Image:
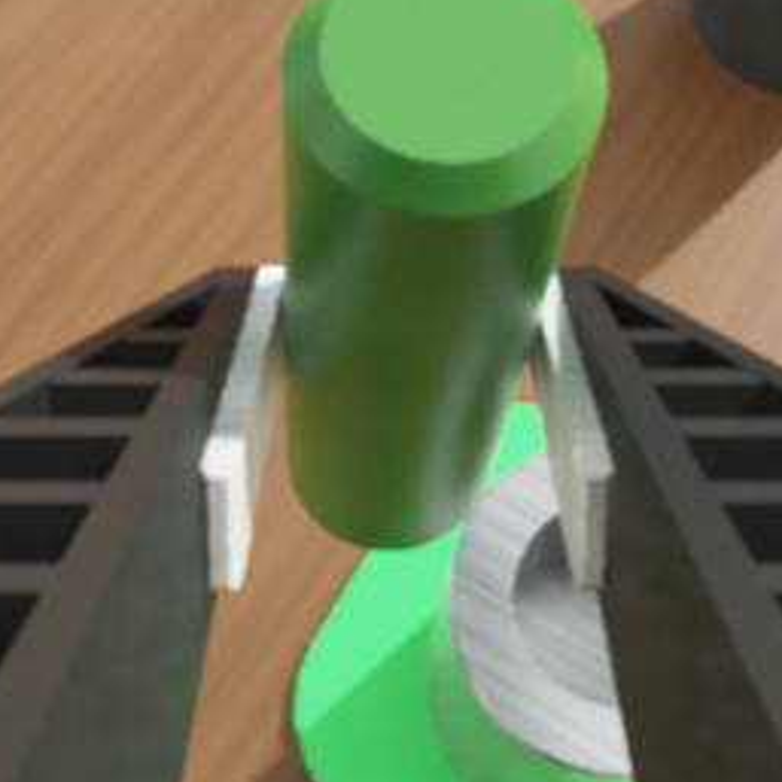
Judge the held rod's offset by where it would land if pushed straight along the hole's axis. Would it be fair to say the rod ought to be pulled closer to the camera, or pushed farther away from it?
pulled

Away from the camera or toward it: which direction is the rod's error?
Away from the camera.

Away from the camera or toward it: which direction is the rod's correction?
Toward the camera.

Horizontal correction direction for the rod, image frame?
right

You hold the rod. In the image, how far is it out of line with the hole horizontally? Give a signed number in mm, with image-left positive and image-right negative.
+21.3 mm
